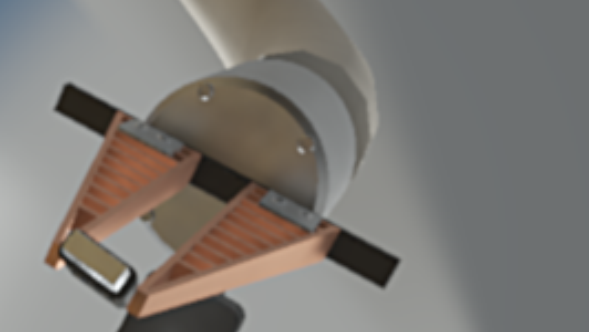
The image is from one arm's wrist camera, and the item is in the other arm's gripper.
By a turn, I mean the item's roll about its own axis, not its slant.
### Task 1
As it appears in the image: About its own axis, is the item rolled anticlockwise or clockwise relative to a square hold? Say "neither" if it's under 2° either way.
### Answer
Clockwise
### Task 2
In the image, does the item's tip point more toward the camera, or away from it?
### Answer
Toward
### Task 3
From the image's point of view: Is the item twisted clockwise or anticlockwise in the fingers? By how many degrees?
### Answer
6.2° clockwise
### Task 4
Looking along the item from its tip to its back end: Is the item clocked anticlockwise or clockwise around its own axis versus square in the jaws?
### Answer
Clockwise
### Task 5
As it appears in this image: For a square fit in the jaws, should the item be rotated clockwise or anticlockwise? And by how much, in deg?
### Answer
6.2° anticlockwise
